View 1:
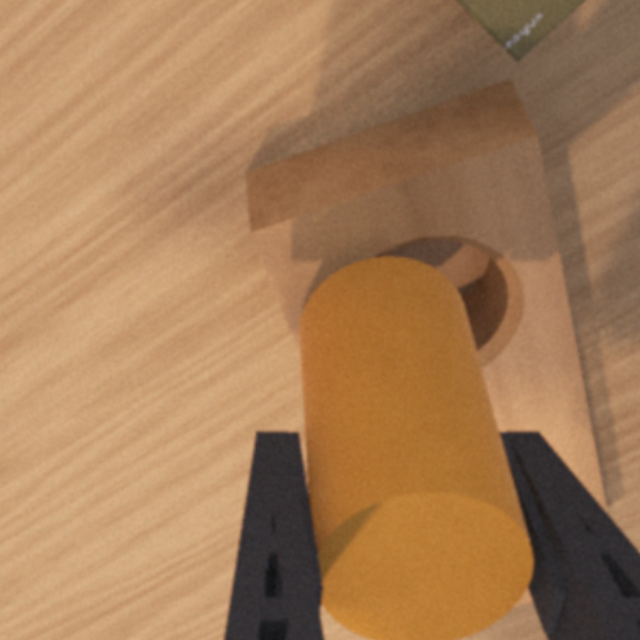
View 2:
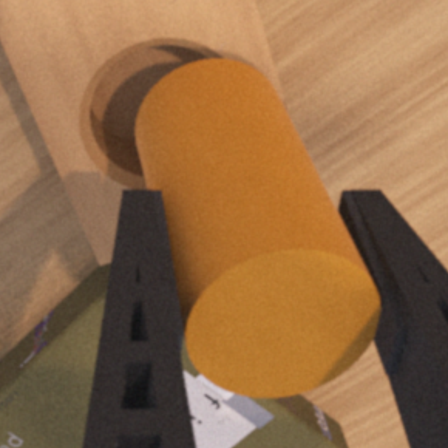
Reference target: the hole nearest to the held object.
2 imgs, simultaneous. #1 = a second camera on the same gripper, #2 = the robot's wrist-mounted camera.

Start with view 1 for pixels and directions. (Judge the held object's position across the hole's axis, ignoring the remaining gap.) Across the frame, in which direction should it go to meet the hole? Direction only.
right
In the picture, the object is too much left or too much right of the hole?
Too much left
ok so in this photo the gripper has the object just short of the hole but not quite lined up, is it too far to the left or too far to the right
too far to the left
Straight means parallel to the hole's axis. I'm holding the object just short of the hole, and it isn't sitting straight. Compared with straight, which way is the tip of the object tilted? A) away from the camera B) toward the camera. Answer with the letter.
A
